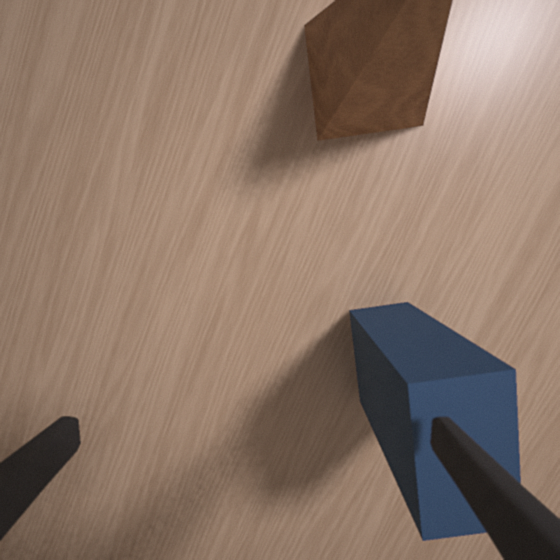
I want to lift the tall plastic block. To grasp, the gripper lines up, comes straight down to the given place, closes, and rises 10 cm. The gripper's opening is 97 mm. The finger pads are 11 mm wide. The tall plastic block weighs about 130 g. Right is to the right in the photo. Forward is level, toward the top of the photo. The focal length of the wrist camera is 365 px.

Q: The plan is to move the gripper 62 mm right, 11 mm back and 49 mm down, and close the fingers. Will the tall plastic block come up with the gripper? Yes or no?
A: Yes

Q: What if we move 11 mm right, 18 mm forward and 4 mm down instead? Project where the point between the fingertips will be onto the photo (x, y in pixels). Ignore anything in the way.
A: [296, 363]

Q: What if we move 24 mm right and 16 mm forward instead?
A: [342, 376]
